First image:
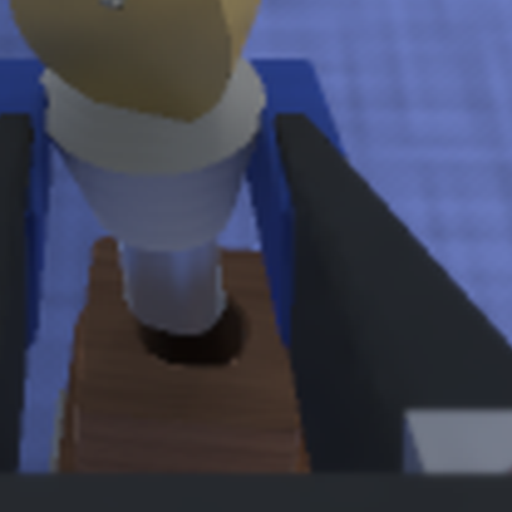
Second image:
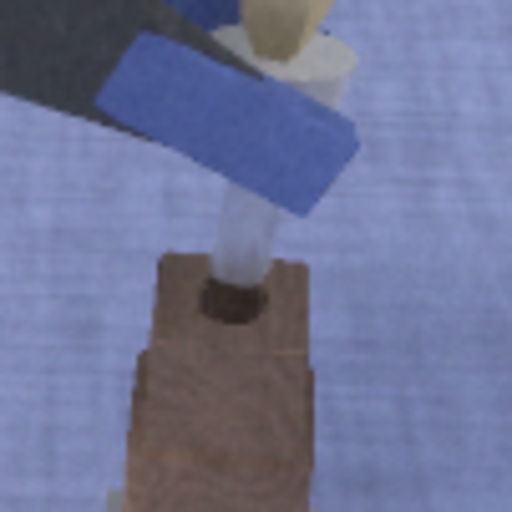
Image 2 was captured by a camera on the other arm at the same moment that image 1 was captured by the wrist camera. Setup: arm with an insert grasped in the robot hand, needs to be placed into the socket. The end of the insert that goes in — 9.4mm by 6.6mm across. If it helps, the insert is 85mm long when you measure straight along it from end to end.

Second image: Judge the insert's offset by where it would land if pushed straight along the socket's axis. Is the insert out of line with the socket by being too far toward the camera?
No
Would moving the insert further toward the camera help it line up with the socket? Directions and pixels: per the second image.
Yes
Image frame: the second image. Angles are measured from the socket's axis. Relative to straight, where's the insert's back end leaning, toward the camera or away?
It's leaning away from the camera.
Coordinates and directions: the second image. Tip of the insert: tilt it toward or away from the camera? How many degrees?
Away, 7°
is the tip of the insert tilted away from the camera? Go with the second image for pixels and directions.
no
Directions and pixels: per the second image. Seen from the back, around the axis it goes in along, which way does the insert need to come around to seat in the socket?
Counterclockwise
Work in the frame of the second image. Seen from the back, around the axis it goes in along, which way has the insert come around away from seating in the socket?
Clockwise
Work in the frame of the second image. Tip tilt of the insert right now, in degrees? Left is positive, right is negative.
+5°
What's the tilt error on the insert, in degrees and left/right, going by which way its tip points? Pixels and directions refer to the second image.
5° left
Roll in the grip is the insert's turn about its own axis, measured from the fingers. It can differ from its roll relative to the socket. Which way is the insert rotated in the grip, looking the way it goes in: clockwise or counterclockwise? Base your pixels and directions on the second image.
clockwise
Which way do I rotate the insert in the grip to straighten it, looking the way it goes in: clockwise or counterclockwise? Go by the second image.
counterclockwise
